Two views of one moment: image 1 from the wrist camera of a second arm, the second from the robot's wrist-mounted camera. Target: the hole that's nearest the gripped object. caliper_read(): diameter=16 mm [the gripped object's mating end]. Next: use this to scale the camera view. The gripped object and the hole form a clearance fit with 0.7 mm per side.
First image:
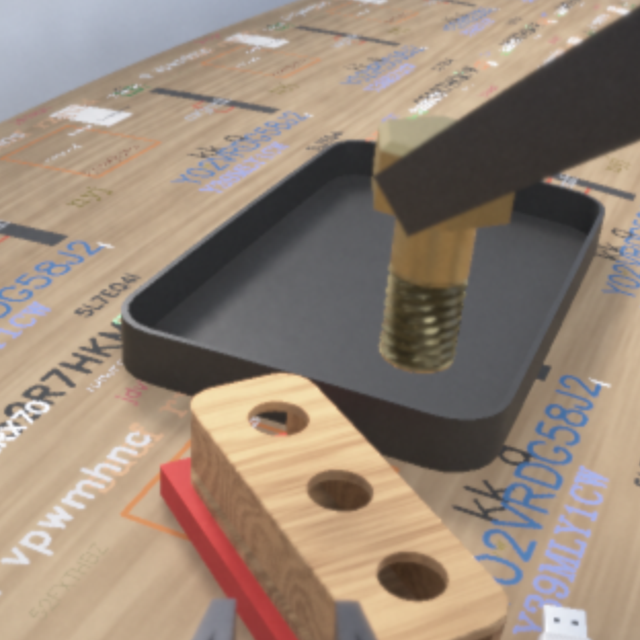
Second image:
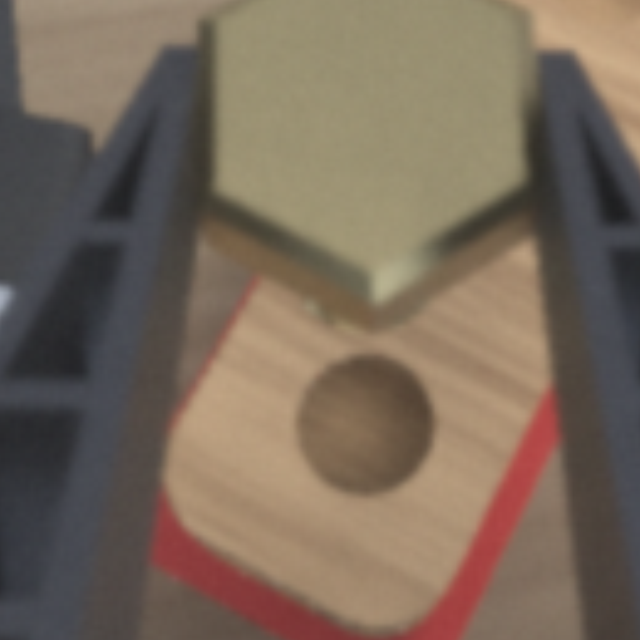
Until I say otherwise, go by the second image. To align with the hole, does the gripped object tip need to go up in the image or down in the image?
down

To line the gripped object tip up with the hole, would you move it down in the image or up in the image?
down

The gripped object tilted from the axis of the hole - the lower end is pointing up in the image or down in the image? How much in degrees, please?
0.0°

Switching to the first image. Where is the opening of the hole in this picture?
[412, 575]

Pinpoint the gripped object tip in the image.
[416, 354]

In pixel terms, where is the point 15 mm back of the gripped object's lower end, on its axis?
[426, 290]

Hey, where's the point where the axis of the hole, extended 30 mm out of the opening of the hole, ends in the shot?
[431, 475]

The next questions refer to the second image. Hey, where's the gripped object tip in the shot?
[366, 254]

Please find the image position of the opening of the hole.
[365, 423]

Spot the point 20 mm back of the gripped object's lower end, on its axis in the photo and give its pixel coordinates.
[366, 200]

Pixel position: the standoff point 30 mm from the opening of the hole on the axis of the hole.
[366, 383]

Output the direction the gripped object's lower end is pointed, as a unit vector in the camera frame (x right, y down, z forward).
[-0.02, 0.38, 0.92]

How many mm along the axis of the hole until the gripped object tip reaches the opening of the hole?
58 mm

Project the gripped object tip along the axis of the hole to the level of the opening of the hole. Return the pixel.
[364, 360]

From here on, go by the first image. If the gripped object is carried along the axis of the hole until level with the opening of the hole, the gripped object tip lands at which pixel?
[384, 562]
